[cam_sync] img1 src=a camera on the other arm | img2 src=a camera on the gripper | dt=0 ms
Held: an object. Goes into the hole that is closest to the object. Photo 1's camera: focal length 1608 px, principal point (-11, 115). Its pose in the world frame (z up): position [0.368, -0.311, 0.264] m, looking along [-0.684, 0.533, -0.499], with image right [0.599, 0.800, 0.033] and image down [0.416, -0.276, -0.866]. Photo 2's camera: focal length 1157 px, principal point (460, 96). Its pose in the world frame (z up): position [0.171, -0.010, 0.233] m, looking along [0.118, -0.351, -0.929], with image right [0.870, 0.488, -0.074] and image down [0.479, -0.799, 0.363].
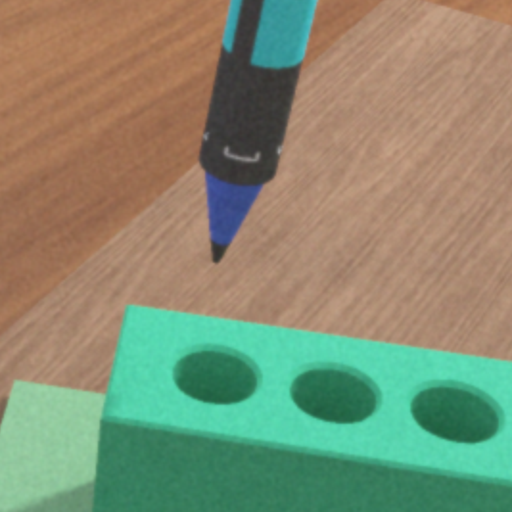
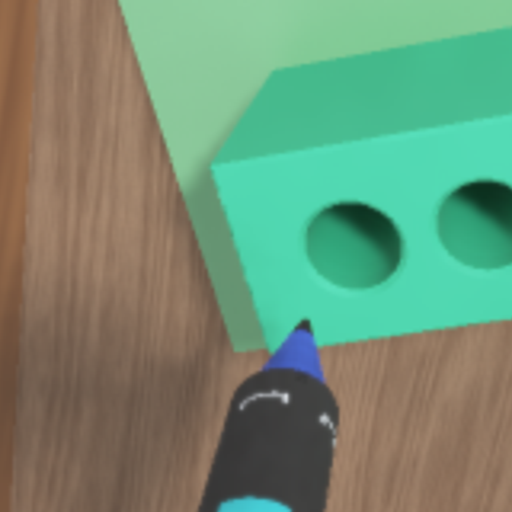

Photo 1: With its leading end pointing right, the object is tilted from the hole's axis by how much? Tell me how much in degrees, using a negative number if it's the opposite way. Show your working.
Leading end at (215, 261)
50 mm back along its center line: (264, 41)
If it were straight, that would be at (244, 37)
The difference has a component of 20.9 px right
At about 5.54 px/mm, that's 20.9 / 5.54 = 3.8 mm
Its tail end leans asin(3.8 / 50) = 4° that way, so its leading end points left
=> -4

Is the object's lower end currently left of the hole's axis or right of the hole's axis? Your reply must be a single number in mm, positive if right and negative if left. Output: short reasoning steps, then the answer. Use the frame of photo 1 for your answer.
Leading end at (215, 261), hole at (215, 373)
Gap along the axis ≈ 26.1 mm
Pushed straight in, it lands at (202, 364)
Its miss has a component of 13.0 px left
Scale that way ≈ 4.91 px/mm
Offset = 13.0 / 4.91 = 2.6 mm
=> -2.6

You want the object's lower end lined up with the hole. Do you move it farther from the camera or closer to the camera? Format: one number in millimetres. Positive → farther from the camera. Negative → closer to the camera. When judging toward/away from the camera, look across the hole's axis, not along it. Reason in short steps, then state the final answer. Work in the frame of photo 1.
Photo 1: leading end at (215, 261), hole at (215, 373)
Photo 2: leading end at (305, 322), hole at (352, 249)
Let g be the gap along the axis, d the offset away from photo 1's camera, and s the offset to the right in photo 1
s ≈ -2.6 mm
In photo 1 it looks 21.8 mm out along the axis: 0.79 g + 0.62 d = 21.8
In photo 2 it looks 12.8 mm out along the axis: 0.51 g - 0.74 d - 0.44 s = 12.8
Solving: g = 25.9 mm, d = 2.1 mm
=> -2.1
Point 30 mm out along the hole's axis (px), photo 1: (230, 253)
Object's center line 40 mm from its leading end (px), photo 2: (265, 498)
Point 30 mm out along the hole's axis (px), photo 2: (320, 345)
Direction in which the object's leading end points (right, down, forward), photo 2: [0.00, -0.36, 0.93]
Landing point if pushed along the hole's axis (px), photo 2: (334, 241)
